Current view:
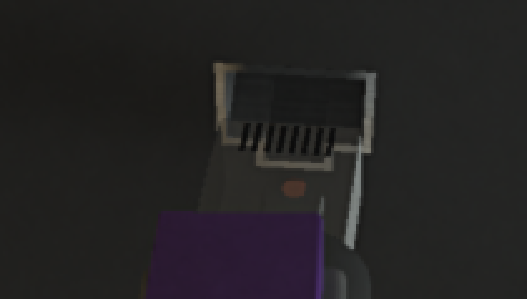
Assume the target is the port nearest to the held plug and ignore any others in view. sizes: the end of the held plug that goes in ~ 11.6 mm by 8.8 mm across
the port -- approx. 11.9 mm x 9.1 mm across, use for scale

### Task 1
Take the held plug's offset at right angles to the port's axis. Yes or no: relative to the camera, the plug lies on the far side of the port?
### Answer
Yes

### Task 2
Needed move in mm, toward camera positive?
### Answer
1.0 mm

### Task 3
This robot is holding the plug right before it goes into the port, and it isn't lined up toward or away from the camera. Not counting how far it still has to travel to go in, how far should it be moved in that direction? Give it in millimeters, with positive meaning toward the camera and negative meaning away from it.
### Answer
+1.0 mm

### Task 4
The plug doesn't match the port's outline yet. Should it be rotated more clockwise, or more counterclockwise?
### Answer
It should be rotated more clockwise.

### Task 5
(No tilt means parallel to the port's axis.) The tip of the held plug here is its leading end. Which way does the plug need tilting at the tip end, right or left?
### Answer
Left

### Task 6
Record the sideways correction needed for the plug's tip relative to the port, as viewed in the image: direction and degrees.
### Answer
Left, 3°

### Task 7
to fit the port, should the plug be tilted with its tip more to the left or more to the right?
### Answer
left
